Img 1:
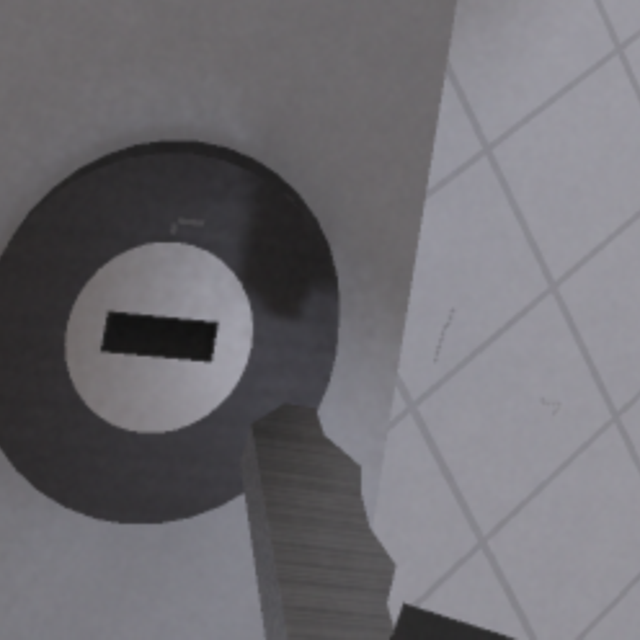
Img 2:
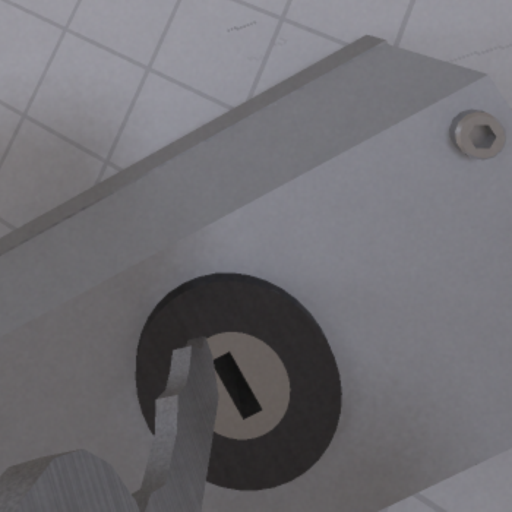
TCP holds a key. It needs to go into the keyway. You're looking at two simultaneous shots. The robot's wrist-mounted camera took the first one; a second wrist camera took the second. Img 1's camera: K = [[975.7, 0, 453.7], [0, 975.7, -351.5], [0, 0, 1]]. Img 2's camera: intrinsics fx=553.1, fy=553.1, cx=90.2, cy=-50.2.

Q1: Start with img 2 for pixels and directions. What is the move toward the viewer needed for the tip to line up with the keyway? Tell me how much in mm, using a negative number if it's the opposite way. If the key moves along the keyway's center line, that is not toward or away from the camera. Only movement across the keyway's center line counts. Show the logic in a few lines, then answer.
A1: Img 2: tip at [200, 348], keyway at [236, 385]
Img 1: tip at [295, 424], keyway at [160, 336]
Let g be the gap along the axis, d the offset away from img 2's camera, and s the offset to the right in img 2
s ≈ -3.7 mm
In img 2 it looks -3.7 mm out along the axis: 0.58 g + 0.82 d + 0.03 s = -3.7
In img 1 it looks 3.1 mm out along the axis: 0.53 g - 0.23 d + 0.82 s = 3.1
Solving: g = 7.4 mm, d = -9.6 mm
Answer: -9.6
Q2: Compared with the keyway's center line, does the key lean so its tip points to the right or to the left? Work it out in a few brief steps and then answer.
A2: Tip at [200, 348]
20 mm back along its center line: [169, 480]
If it were straight, that would be at [217, 509]
The difference has a component of 44.8 px to the left
At about 12.01 px/mm, that's 44.8 / 12.01 = 3.7 mm
Its rear end leans asin(3.7 / 20) = 11° that way, so its tip points to the right
Answer: Right
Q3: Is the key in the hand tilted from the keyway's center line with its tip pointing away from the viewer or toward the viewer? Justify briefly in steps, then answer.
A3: Tip at [200, 348]
20 mm back along its center line: [169, 480]
If it were straight, that would be at [217, 509]
The difference has a component of 26.0 px toward the viewer
At about 12.69 px/mm, that's 26.0 / 12.69 = 2.0 mm
Its rear end leans asin(2.0 / 20) = 6° that way, so its tip points away from the viewer
Answer: Away
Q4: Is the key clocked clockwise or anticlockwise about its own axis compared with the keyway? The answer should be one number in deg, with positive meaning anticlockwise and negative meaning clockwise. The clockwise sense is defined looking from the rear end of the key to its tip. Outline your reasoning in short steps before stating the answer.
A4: Across its tip, its midline runs from [191, 350] to [208, 346]
Matched to the keyway, that would run from [192, 351] to [208, 344]
So it's rolled about 8° clockwise
Answer: -8
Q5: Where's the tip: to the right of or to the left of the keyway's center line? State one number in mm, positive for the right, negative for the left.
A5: -3.7
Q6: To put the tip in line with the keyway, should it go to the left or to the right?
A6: Right
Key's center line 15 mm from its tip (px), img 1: [335, 589]
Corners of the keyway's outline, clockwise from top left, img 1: [107, 310], [219, 321], [211, 362], [100, 351]
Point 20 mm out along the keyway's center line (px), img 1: [90, 574]
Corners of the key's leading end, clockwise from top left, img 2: [187, 340], [205, 335], [212, 356], [195, 360]
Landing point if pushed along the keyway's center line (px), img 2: [196, 310]
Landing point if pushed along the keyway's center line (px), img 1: [299, 352]
